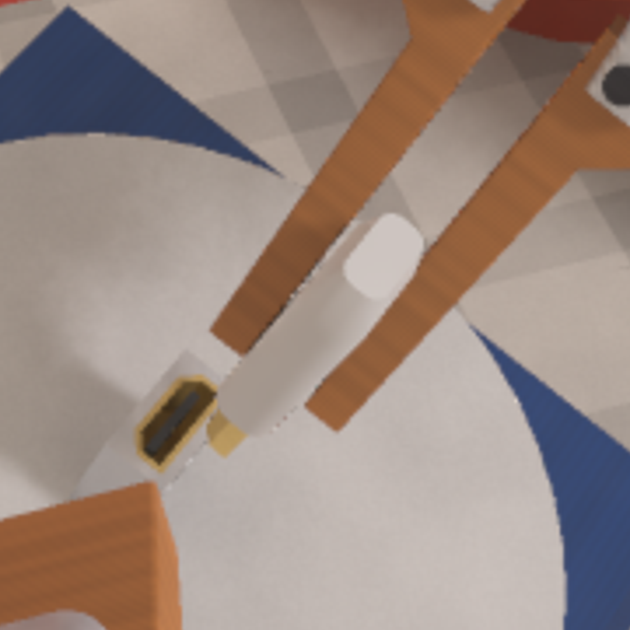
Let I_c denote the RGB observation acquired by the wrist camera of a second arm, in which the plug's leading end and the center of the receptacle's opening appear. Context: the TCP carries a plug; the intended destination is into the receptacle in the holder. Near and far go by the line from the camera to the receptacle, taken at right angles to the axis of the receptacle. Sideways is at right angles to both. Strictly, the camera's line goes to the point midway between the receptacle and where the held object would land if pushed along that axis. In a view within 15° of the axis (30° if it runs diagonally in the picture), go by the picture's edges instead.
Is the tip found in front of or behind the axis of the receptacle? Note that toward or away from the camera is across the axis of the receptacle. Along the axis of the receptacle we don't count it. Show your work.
Tip at (239, 411), receptacle at (175, 418)
Gap along the axis ≈ 12.6 mm
Pushed straight in, it lands at (207, 452)
Its miss has a component of 8.0 px toward the viewer
Scale that way ≈ 6.52 px/mm
Offset = 8.0 / 6.52 = 1.2 mm
So: In front
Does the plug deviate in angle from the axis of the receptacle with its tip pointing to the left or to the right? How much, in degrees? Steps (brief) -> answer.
Tip at (239, 411)
30 mm back along its center line: (338, 305)
If it were straight, that would be at (327, 299)
The difference has a component of 12.2 px to the right
At about 8.73 px/mm, that's 12.2 / 8.73 = 1.4 mm
Its rear end leans asin(1.4 / 30) = 3° that way, so its tip points to the left
So: Left, 3°
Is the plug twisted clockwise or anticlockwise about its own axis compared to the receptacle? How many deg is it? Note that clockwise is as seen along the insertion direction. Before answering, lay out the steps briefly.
Across its tip, its midline runs from (226, 399) to (253, 422)
Matched to the receptacle, that would run from (226, 399) to (253, 422)
So it's rolled about 0°
So: 0°
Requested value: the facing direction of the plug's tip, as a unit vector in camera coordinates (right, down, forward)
[-0.34, 0.39, 0.86]
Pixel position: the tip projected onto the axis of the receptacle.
(206, 376)
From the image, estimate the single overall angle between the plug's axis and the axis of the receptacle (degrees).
3°
